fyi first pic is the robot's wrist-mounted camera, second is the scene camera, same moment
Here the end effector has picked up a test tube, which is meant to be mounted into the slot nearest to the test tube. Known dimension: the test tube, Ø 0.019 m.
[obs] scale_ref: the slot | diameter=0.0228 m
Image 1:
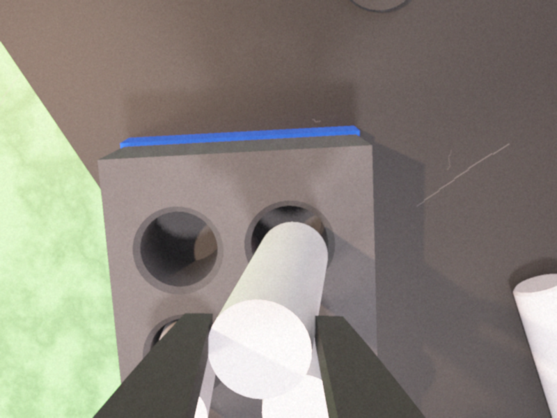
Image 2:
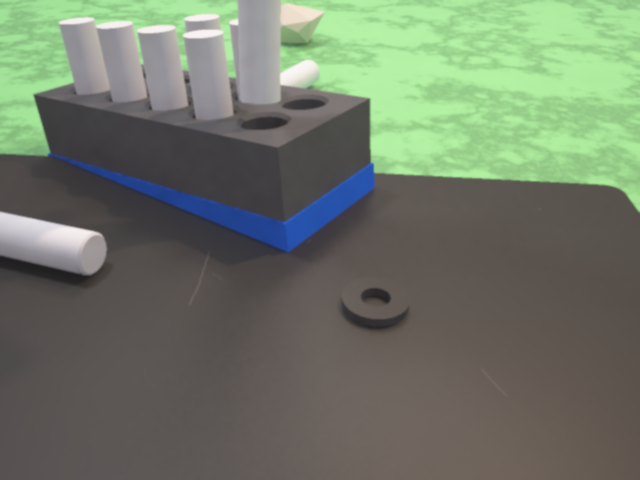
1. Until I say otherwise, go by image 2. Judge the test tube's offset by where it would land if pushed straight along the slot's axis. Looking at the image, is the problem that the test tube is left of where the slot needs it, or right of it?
It's left of it.

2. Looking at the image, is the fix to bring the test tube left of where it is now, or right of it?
The fix is to bring it right.

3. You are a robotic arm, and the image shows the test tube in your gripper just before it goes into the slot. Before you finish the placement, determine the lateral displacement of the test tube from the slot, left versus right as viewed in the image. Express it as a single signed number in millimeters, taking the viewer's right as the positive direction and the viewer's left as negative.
-0.8 mm

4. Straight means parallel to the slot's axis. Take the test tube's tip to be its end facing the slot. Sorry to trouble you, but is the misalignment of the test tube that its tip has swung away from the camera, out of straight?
No

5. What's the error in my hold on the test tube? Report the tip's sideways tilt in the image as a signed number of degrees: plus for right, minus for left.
-5°
